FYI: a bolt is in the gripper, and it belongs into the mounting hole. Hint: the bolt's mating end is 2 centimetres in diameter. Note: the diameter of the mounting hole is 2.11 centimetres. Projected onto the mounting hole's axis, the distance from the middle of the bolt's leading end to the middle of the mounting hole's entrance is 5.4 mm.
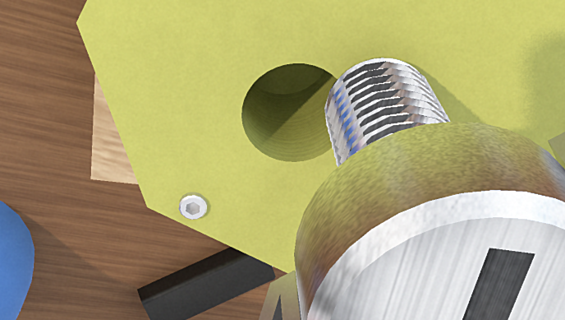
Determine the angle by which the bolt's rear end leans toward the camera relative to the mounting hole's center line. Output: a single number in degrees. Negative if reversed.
1
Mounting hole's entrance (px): (295, 114)
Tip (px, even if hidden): (377, 105)
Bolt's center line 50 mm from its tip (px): (439, 257)
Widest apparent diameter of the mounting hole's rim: 109 px
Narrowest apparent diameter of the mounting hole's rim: 97 px
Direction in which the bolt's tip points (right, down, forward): [0.01, -0.50, 0.87]
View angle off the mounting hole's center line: 25°
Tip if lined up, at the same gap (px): (297, 126)
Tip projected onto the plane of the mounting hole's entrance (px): (372, 93)
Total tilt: 1°
